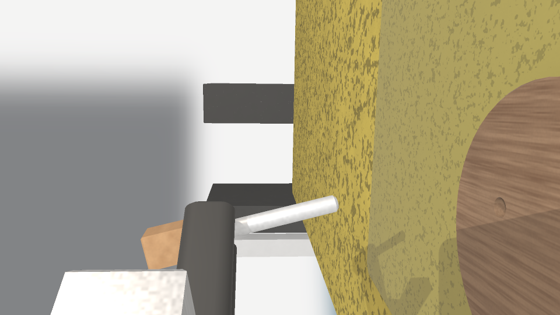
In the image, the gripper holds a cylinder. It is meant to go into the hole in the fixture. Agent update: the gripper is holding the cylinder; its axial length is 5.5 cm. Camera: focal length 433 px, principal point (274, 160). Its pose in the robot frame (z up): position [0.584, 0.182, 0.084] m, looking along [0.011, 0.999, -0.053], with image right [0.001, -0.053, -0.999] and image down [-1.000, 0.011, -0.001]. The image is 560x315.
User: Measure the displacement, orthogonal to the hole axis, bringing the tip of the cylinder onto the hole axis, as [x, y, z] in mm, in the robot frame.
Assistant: [-0.9, -7.3, 0.0]
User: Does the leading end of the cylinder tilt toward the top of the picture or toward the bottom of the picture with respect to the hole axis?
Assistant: Up
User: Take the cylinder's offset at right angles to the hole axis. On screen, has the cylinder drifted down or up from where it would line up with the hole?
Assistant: Up
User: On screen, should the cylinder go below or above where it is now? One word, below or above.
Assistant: below
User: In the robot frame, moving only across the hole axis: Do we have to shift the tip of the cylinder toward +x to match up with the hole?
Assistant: No
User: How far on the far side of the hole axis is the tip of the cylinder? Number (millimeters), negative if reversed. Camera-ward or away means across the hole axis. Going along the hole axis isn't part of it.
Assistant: +7.2
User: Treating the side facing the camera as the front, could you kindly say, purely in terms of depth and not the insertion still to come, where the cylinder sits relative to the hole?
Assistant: Behind it
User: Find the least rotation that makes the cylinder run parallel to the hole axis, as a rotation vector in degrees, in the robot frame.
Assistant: [-3, 13, 0]
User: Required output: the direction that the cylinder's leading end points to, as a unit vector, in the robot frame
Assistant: [0.23, 0.05, -0.97]
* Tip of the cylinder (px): (336, 202)
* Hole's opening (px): (499, 207)
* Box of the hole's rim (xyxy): [494, 197, 505, 217]
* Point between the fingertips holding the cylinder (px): (212, 226)
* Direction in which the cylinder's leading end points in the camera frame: [0.97, -0.23, 0.10]
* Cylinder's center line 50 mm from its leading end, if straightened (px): (162, 203)
